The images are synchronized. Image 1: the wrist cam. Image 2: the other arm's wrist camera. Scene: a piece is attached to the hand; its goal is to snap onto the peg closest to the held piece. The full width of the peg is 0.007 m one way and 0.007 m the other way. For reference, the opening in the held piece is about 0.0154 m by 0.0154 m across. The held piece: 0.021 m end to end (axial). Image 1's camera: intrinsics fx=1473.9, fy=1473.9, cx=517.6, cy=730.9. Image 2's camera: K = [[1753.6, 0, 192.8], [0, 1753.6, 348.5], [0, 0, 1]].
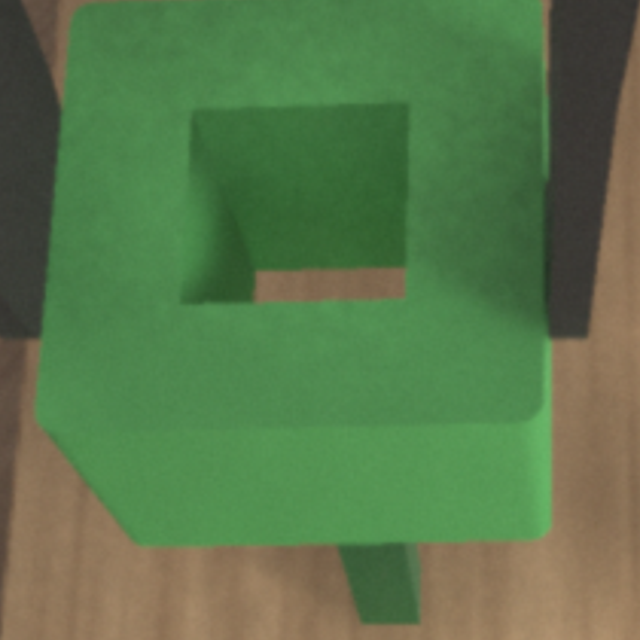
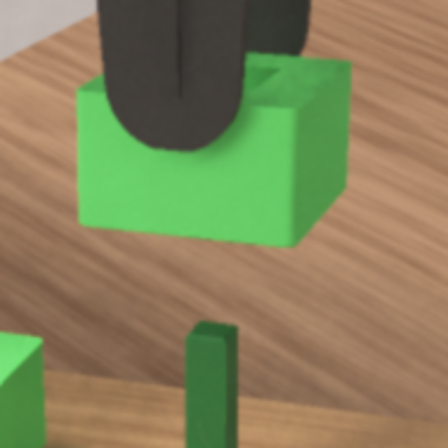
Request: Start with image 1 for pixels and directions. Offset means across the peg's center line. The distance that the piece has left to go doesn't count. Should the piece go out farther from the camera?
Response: No
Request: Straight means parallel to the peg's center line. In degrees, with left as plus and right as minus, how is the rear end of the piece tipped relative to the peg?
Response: +3°
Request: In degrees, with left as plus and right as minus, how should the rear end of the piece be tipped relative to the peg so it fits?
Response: -3°
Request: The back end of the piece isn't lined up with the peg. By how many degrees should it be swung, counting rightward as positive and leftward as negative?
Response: +3°
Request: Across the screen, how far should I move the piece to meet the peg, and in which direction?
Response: 0.9 mm to the left
